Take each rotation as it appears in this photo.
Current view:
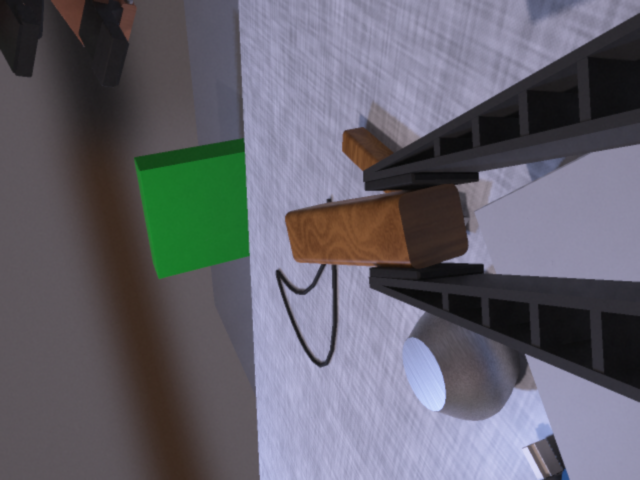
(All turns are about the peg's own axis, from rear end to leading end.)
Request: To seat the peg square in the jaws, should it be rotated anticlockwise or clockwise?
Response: Clockwise
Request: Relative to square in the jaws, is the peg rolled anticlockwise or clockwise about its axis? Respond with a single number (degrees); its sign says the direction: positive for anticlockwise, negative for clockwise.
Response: +10
